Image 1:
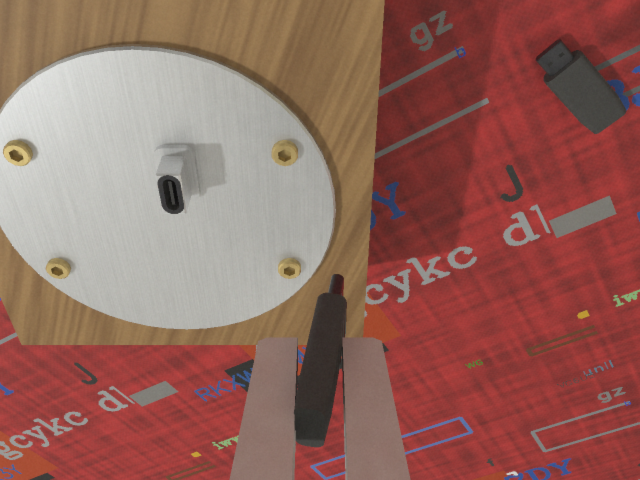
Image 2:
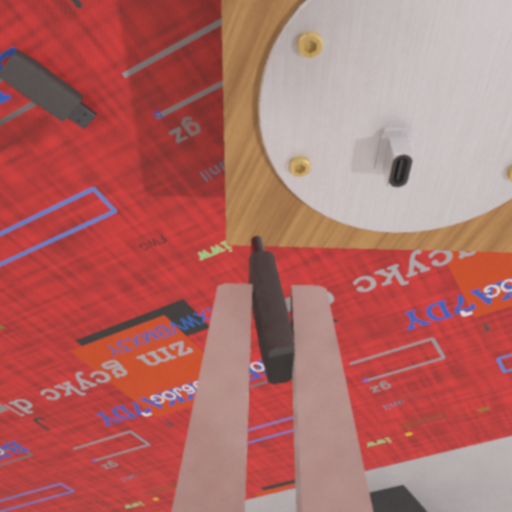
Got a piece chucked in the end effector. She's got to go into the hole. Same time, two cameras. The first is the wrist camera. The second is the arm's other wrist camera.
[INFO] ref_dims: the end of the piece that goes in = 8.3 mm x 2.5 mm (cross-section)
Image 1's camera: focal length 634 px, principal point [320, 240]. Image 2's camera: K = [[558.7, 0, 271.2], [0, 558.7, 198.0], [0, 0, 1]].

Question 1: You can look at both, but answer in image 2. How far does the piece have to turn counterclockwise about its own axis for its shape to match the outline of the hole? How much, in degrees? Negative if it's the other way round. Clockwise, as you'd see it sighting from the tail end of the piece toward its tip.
0.0
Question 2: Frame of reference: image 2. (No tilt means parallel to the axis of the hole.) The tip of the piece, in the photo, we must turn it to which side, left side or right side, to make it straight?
right
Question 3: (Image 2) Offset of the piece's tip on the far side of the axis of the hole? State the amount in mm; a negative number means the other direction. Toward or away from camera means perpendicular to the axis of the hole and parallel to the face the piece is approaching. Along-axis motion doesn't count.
-8.1
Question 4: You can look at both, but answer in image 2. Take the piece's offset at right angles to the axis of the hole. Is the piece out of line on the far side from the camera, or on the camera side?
On the camera side, 8.1 mm.
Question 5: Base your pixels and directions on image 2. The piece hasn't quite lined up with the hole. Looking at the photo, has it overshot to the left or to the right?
It has overshot to the left.
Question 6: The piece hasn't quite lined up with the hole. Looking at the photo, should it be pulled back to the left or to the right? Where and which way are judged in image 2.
It should be pulled back to the right.
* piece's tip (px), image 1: [337, 288]
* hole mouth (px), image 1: [171, 195]
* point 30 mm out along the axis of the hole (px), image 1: [143, 282]
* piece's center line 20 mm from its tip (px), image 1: [321, 369]
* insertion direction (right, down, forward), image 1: [0.00, -0.63, 0.77]
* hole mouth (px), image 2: [400, 171]
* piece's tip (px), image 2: [256, 248]
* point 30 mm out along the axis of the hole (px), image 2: [423, 248]
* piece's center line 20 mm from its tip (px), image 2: [270, 316]
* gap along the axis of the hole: 31.5 mm
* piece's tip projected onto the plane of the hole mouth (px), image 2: [258, 166]
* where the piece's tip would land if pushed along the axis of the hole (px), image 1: [334, 195]
